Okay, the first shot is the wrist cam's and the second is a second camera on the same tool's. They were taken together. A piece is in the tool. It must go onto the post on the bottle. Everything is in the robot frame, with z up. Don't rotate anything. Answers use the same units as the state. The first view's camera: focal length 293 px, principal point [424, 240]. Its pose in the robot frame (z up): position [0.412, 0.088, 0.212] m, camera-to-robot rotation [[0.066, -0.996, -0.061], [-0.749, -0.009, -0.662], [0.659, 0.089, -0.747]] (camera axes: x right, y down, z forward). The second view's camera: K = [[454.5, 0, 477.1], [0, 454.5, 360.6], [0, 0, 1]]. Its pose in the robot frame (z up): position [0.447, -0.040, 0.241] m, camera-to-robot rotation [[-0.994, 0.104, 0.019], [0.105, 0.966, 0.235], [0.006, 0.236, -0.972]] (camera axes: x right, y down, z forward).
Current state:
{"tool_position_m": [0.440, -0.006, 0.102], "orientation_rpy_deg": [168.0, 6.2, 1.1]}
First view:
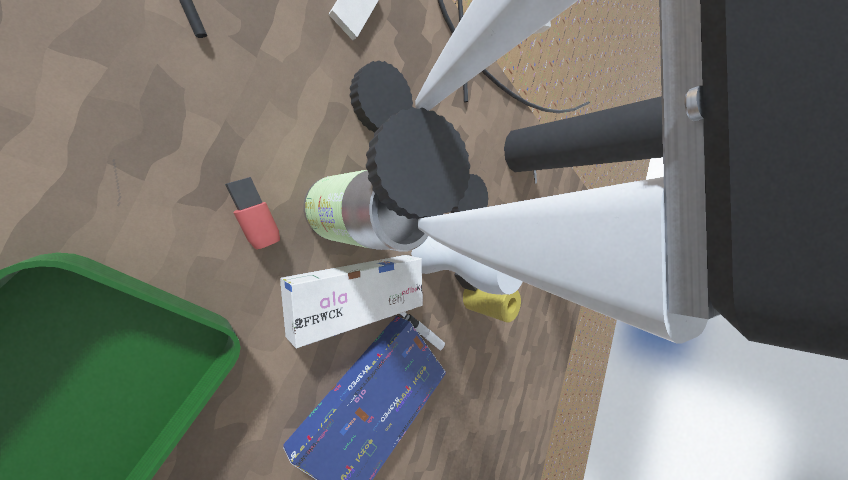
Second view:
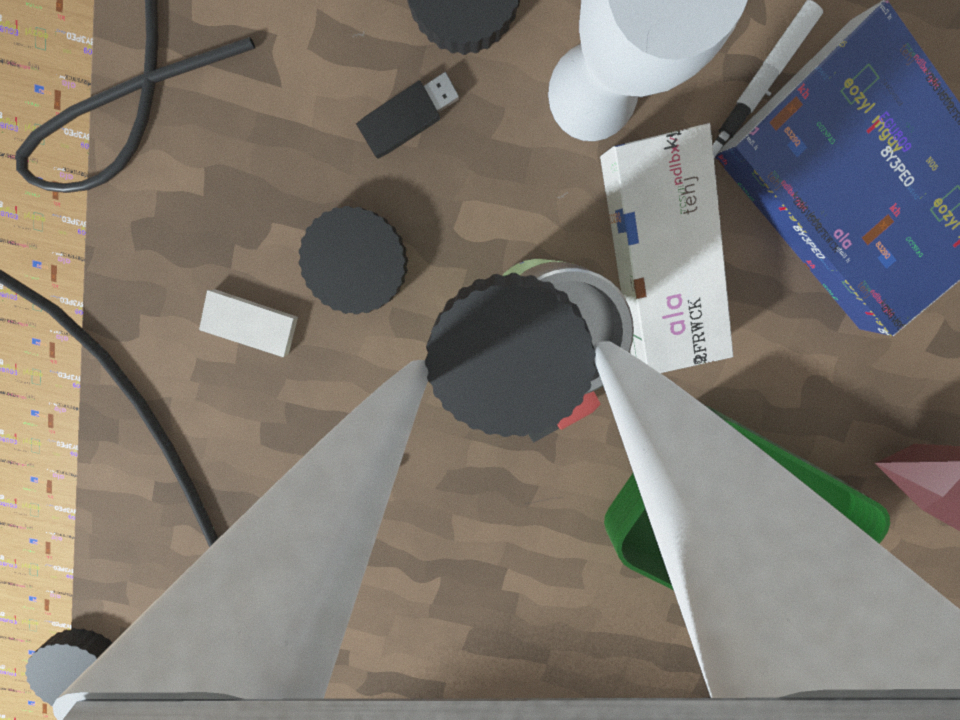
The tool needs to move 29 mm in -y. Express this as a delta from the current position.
[0.000, -0.029, 0.000]
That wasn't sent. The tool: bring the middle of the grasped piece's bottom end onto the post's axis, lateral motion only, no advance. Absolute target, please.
[0.419, -0.007, 0.102]
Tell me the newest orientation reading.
[168.0, 6.2, 1.1]
